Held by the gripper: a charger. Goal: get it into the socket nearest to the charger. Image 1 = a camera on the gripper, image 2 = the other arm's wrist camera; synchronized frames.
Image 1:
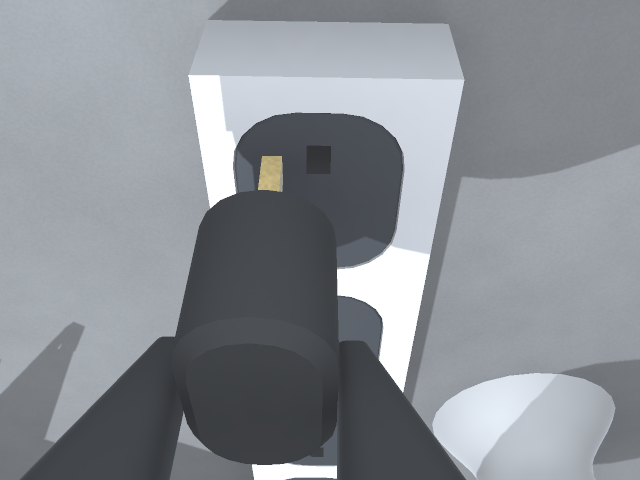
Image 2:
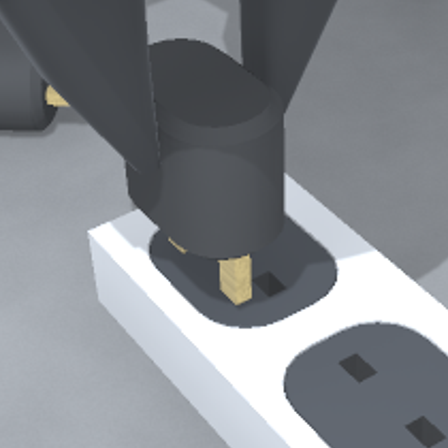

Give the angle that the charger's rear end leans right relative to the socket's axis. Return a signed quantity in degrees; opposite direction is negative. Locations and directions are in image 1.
+1

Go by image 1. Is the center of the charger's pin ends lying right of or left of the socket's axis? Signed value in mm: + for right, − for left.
-9.3

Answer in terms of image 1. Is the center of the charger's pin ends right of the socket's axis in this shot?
No

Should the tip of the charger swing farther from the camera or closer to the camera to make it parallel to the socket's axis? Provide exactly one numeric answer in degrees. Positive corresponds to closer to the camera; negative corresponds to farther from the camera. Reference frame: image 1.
+1

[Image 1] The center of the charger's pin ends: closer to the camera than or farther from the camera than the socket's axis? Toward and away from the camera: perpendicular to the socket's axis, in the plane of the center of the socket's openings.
Farther
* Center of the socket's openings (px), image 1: (318, 200)
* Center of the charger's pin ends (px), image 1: (275, 207)
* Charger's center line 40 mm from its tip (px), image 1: (262, 361)
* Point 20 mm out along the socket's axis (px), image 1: (316, 267)
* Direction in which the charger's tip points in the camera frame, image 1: [0.00, -0.69, 0.72]
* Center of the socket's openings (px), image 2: (241, 258)
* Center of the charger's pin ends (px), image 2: (209, 269)
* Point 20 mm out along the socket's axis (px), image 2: (238, 190)
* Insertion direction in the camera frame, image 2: [0.05, 0.70, 0.71]
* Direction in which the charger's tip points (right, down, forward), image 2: [0.05, 0.72, 0.69]
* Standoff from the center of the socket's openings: 2.0 mm
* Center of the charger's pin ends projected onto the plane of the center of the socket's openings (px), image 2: (209, 275)
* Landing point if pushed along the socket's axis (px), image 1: (275, 201)

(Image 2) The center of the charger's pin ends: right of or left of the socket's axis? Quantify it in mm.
Left, 7.6 mm

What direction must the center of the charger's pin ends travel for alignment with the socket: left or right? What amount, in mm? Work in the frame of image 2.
Right, 7.6 mm

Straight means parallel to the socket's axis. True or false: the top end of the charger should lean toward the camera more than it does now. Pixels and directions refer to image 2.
True

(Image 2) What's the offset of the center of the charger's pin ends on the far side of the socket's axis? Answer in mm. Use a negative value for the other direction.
-5.5

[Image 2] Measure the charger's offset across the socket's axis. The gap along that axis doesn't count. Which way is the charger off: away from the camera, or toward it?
toward
